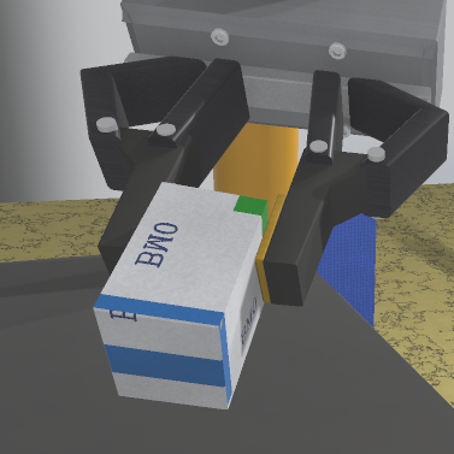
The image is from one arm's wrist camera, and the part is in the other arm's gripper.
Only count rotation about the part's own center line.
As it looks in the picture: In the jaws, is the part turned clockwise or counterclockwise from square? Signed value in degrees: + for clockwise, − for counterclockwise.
6
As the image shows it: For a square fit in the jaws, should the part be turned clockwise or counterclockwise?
counterclockwise
